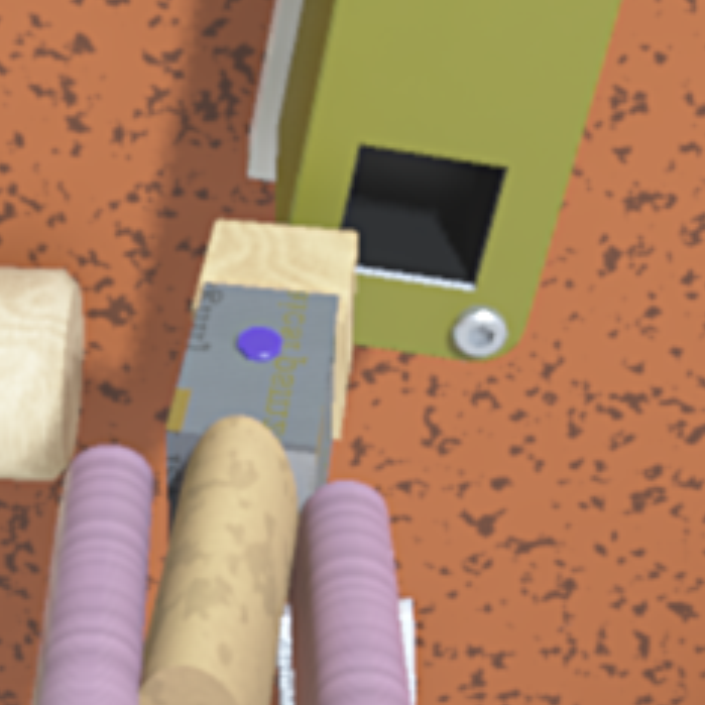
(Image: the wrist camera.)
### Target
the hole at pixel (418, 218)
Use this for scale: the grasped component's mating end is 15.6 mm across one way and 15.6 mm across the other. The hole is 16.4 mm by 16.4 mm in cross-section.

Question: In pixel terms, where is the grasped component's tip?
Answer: (286, 279)

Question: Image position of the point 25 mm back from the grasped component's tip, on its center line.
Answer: (255, 436)

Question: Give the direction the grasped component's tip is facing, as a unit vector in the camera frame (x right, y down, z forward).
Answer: [0.14, -0.45, 0.88]

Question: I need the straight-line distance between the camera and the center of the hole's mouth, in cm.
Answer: 19.8 cm

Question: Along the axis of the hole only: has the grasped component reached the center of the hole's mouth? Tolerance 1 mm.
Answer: no

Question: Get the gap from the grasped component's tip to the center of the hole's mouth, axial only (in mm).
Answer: 6.1

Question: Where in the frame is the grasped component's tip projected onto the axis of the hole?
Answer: (421, 249)

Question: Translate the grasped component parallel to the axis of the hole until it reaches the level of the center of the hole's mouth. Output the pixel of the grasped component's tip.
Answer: (286, 248)

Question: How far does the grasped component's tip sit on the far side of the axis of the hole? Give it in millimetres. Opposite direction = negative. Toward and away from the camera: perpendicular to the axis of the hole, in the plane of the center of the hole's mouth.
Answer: 3.3

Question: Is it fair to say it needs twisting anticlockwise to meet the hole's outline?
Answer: No

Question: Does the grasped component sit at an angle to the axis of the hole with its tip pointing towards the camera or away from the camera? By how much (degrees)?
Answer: 2° towards

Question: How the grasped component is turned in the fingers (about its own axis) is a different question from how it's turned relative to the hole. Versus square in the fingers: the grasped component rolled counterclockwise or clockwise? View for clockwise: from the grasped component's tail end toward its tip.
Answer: counterclockwise

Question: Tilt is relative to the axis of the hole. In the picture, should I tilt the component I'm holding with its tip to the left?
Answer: Yes
